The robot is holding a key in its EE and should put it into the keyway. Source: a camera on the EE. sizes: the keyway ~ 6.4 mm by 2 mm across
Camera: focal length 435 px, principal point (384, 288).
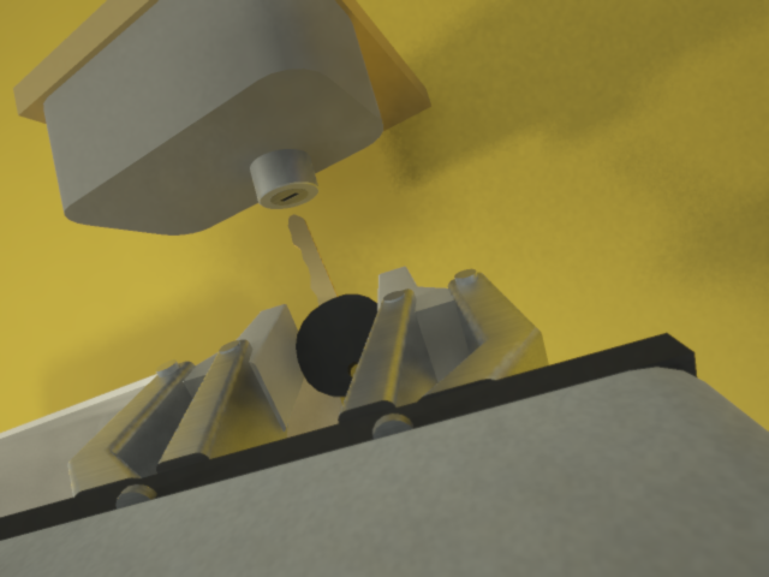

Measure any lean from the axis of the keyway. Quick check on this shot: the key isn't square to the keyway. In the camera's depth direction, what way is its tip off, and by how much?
Away from the camera, 21°
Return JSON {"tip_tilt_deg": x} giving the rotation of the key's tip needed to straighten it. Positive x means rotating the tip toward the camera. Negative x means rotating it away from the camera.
{"tip_tilt_deg": 21}
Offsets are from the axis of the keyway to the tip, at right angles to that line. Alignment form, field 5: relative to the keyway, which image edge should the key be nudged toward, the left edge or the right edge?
Right edge
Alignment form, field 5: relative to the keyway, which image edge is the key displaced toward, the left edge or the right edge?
Left edge
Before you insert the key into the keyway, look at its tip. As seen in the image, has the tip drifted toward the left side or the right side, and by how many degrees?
The left side, 6 degrees
